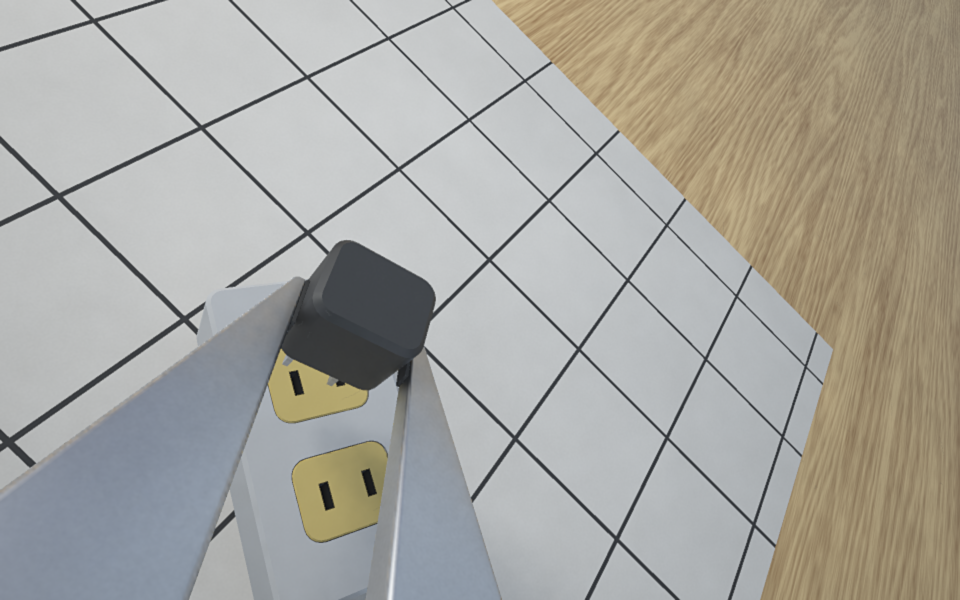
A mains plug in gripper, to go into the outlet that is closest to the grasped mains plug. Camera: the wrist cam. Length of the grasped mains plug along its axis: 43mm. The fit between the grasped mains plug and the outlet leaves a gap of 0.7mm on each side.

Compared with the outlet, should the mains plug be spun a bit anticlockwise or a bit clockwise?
anticlockwise

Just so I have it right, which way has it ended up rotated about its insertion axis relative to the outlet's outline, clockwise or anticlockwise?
Clockwise

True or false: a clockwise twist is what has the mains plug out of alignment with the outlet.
True

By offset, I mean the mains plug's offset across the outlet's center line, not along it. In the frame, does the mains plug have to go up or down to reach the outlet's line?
It has to go up in the frame.

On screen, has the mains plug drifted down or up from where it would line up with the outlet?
Down

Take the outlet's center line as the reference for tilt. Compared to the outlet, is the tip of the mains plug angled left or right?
Left.

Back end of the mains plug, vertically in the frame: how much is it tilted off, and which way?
2°, up

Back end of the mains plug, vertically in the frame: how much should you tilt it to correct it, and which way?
2°, down

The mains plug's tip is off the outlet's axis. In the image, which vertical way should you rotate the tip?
Up

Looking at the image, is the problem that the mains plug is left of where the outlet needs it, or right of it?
It's left of it.
